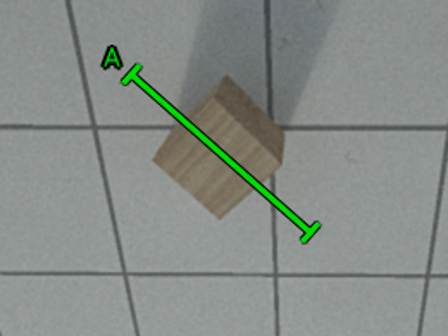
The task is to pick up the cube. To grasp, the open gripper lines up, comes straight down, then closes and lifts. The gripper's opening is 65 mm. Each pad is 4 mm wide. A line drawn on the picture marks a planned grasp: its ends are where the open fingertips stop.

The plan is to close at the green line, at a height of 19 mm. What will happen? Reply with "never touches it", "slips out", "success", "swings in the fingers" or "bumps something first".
success
